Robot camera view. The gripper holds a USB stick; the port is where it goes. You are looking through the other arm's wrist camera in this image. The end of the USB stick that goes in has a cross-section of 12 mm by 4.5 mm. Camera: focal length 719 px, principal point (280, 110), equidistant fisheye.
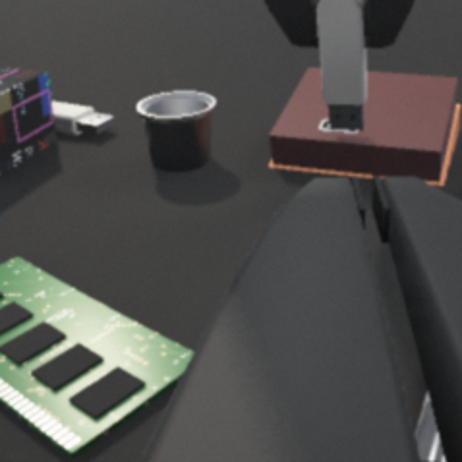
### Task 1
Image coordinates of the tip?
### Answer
(347, 127)
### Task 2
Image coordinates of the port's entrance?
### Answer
(339, 126)
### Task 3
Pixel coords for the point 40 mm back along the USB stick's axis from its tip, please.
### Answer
(341, 24)
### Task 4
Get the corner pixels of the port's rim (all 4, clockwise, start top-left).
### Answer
(324, 120), (358, 123), (355, 131), (321, 128)
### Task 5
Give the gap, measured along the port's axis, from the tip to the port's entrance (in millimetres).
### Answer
3 mm
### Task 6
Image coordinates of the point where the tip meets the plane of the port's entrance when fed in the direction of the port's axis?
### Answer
(347, 133)
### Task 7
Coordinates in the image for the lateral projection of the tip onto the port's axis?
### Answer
(339, 119)
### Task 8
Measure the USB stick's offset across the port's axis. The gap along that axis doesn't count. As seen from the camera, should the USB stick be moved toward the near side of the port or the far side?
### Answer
far
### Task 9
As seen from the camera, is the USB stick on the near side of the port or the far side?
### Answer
near
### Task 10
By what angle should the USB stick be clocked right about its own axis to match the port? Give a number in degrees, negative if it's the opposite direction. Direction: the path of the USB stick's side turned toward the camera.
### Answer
-6.3
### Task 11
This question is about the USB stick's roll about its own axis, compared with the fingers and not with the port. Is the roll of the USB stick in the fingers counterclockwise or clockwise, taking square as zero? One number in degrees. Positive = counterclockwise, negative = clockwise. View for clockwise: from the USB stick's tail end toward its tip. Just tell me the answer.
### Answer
0.0
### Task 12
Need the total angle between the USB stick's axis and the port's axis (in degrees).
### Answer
0.6°
